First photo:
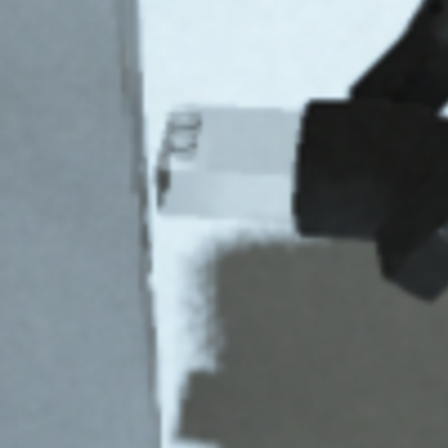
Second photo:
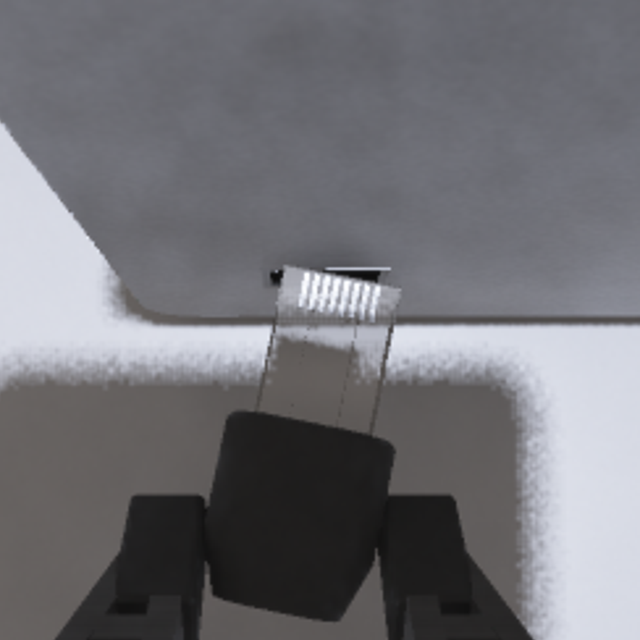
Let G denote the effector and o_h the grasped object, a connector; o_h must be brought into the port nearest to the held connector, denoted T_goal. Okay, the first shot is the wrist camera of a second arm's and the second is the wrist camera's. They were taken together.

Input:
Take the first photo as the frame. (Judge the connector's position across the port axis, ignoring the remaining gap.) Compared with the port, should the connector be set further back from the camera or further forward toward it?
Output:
Further back
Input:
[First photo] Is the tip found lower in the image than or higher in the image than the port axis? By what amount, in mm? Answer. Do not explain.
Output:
7.4 mm higher
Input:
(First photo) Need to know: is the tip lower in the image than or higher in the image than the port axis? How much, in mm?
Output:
7.4 mm higher
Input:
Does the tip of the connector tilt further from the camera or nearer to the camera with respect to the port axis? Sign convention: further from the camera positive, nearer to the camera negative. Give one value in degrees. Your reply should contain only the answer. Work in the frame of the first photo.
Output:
9
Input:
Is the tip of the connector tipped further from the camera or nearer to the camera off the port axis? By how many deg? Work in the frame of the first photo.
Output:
9° further
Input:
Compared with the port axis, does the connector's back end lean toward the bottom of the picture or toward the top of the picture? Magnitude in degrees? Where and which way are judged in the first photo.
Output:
7° down
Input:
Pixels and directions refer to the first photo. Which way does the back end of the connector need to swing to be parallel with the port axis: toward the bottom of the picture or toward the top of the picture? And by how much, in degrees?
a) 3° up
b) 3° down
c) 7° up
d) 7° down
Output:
c
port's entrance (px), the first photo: (146, 226)
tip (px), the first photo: (164, 158)
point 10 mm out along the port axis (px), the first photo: (235, 220)
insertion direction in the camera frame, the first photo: [-1.00, 0.07, -0.02]
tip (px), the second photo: (341, 283)
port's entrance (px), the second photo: (324, 278)
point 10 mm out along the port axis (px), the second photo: (325, 367)
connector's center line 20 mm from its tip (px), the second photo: (302, 476)
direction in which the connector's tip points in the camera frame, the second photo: [0.20, -0.97, 0.10]
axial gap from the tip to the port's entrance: 2.6 mm
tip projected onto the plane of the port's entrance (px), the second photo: (341, 258)
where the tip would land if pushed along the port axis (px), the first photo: (140, 160)
